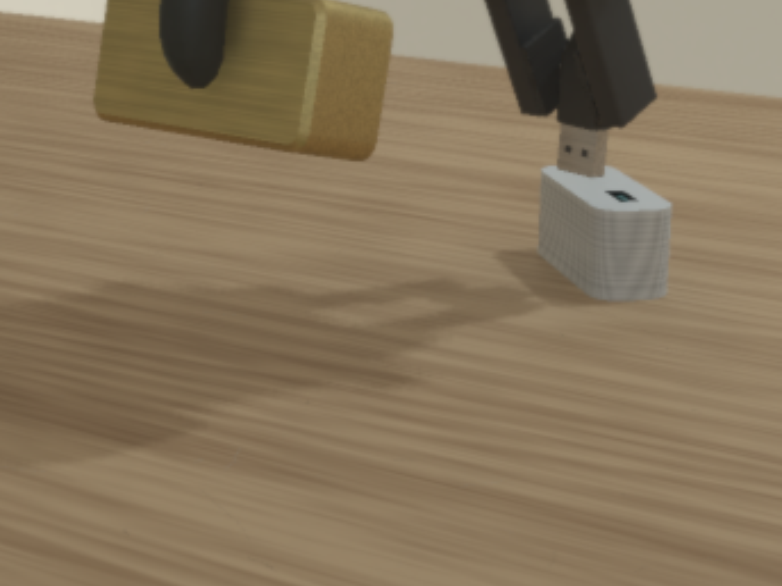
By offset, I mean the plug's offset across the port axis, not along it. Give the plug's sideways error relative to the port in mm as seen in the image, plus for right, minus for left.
-10.5 mm
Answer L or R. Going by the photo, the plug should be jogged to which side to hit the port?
R
